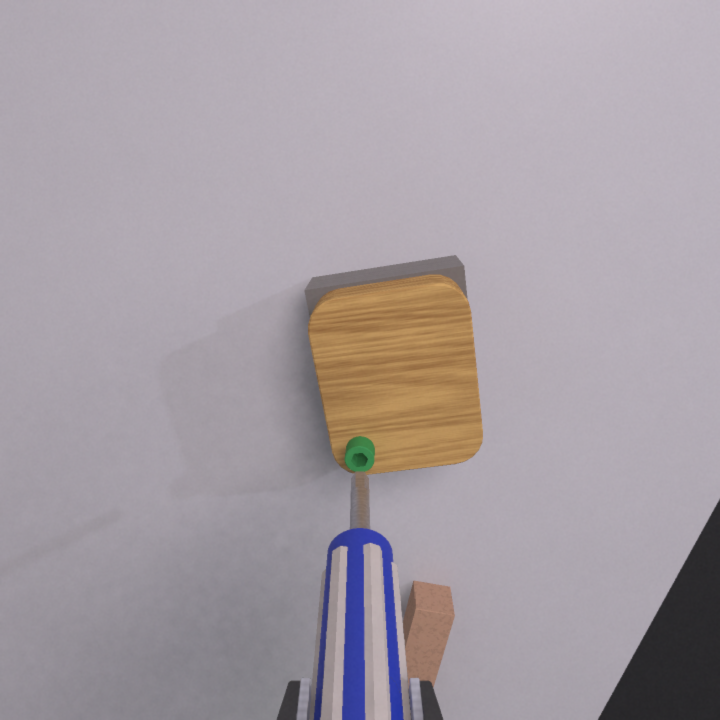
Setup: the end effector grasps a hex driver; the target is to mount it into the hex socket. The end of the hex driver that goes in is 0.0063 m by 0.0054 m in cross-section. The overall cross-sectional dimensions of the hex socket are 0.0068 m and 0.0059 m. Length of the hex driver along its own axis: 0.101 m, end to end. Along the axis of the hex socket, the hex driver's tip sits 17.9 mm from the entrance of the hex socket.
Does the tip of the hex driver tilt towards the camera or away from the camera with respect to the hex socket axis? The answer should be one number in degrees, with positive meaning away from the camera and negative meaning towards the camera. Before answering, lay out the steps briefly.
Tip at (360, 477)
50 mm back along its center line: (360, 582)
If it were straight, that would be at (352, 579)
The difference has a component of 1.8 px away from the camera
At about 3.02 px/mm, that's 1.8 / 3.02 = 0.6 mm
Its rear end leans asin(0.6 / 50) = 1° that way, so its tip points towards the camera
=> -1

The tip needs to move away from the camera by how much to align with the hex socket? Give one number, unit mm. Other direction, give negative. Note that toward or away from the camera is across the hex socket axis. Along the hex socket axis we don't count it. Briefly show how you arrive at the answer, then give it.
Tip at (360, 477), hex socket at (359, 460)
Gap along the axis ≈ 17.9 mm
Pushed straight in, it lands at (361, 452)
Its miss has a component of 7.6 px towards the camera
Scale that way ≈ 2.3 px/mm
Offset = 7.6 / 2.3 = 3.3 mm
=> 3.3

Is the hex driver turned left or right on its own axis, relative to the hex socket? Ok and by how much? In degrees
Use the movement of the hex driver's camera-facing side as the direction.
9 deg right

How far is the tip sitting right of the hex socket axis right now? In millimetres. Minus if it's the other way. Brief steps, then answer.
Tip at (360, 477), hex socket at (359, 460)
Gap along the axis ≈ 17.9 mm
Pushed straight in, it lands at (361, 452)
Its miss has a component of 1.8 px right
Scale that way ≈ 2.61 px/mm
Offset = 1.8 / 2.61 = 0.7 mm
=> 0.7

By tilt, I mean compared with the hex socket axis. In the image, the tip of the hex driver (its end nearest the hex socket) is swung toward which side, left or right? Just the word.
left

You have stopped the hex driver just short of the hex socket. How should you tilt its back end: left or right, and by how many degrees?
Left, 2°
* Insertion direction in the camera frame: [0.04, -0.34, 0.94]
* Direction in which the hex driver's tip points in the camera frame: [0.00, -0.35, 0.94]
